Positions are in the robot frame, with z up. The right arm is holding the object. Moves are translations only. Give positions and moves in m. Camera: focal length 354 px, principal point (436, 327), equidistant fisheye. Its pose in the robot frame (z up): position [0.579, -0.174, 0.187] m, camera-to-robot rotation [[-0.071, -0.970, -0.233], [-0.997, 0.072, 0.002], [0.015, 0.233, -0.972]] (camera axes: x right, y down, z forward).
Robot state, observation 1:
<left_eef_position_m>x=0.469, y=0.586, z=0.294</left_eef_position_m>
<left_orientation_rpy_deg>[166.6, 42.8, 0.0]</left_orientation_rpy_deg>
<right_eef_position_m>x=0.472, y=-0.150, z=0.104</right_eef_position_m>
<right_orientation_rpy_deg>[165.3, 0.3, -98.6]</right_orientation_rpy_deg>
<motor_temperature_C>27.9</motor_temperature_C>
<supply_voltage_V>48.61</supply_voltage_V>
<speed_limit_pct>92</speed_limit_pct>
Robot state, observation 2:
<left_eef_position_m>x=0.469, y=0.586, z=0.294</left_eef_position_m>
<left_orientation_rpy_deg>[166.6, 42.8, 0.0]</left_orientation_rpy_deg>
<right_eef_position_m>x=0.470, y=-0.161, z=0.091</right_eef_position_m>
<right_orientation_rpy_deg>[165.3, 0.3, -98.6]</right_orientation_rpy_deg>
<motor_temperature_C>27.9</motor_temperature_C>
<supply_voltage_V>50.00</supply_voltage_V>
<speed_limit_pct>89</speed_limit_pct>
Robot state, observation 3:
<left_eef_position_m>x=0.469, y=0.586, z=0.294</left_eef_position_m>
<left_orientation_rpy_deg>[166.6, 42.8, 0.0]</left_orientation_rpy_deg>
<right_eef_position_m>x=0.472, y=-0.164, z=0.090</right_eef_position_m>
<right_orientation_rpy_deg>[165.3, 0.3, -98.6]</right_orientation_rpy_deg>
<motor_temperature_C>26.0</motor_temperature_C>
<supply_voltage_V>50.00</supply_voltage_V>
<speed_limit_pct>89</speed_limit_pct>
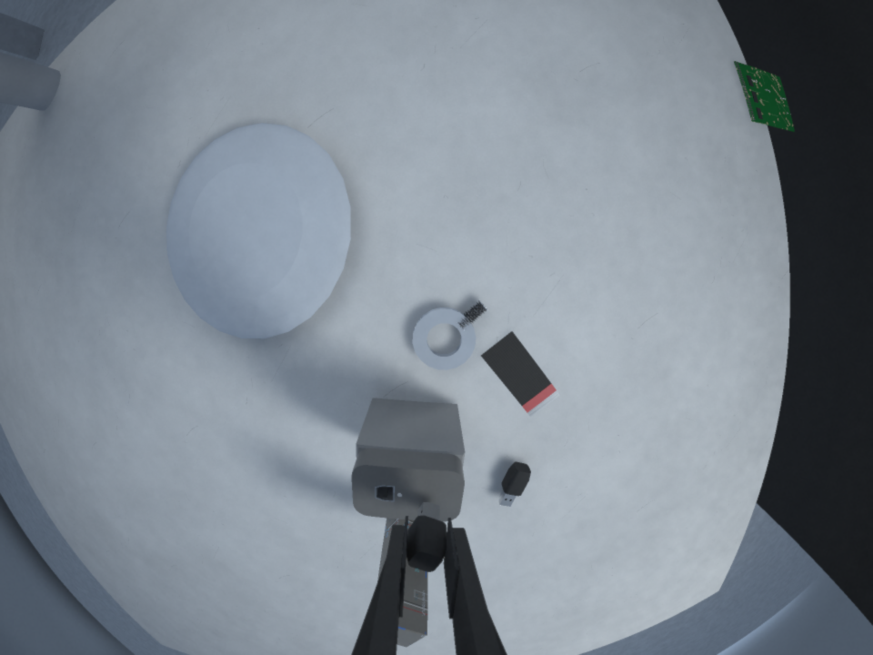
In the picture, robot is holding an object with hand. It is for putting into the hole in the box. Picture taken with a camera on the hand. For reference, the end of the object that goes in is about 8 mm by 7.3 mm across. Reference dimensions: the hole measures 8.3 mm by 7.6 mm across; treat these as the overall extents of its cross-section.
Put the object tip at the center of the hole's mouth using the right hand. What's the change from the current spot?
x=0.007, y=0.018, z=-0.004
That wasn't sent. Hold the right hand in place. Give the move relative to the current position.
x=0.000, y=0.000, z=0.000
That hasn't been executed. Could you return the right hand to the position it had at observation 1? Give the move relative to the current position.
x=0.000, y=0.014, z=0.014
